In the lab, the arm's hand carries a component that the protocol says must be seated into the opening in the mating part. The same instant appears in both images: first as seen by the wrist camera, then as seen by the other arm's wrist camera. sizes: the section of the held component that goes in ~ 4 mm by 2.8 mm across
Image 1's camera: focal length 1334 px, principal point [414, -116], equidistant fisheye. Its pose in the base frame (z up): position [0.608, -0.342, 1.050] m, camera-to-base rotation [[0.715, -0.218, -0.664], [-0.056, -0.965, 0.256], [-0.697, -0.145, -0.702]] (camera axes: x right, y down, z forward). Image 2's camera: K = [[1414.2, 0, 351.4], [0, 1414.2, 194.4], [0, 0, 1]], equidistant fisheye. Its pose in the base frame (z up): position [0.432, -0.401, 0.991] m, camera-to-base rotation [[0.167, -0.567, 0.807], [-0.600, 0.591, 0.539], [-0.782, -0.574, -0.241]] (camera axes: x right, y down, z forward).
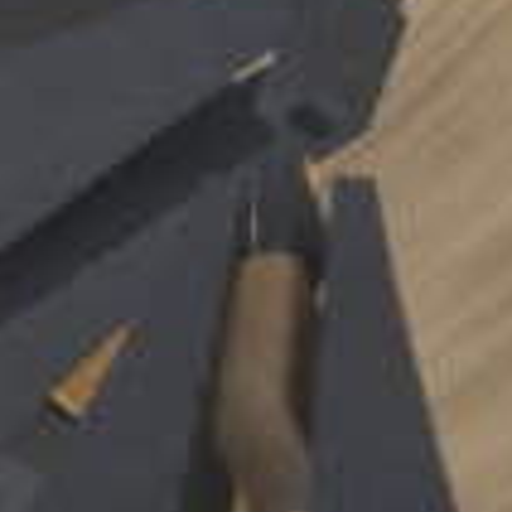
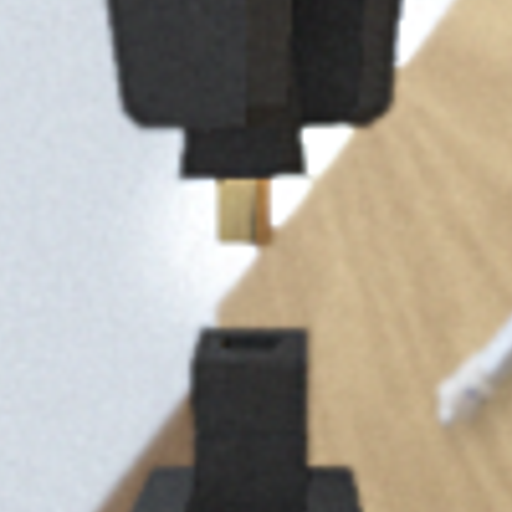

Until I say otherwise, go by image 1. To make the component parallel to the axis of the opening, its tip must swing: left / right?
Right
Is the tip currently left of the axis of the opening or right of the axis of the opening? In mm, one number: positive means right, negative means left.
0
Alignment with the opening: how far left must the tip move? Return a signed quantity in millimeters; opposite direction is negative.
0
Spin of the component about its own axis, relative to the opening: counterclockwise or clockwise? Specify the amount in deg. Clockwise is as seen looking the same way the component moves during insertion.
Hard to tell from this view: probably between 61.0° clockwise and 23.0° clockwise. I'd look again from closer, or from another side.
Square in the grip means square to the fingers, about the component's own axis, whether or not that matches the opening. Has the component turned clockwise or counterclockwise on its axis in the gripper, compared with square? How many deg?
Can't tell exactly from this view: somewhere between 13.0° clockwise and 25.0° counterclockwise. A closer look or another angle would help.
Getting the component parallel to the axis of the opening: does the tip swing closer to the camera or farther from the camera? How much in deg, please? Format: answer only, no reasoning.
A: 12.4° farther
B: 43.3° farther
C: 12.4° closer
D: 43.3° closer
C
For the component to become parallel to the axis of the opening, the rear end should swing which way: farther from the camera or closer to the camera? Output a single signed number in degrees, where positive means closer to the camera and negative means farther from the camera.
-12.4
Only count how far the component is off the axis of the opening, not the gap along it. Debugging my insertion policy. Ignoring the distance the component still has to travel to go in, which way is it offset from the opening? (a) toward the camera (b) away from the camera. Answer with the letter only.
a
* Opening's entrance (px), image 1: [310, 123]
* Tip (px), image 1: [298, 169]
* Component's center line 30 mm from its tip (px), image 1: [275, 393]
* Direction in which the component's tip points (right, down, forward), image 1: [-0.02, -0.37, 0.93]
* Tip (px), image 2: [244, 245]
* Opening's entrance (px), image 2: [250, 341]
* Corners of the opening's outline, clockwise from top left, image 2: [222, 334], [281, 334], [279, 349], [219, 349]
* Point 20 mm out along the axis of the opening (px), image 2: [245, 85]
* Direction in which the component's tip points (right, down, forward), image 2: [0.01, 1.00, 0.02]
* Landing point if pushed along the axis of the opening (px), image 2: [246, 337]
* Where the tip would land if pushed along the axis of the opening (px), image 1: [314, 117]
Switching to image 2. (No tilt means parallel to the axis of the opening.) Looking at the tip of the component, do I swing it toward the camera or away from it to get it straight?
Away
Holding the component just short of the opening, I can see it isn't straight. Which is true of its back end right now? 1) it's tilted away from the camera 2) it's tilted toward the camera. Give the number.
1
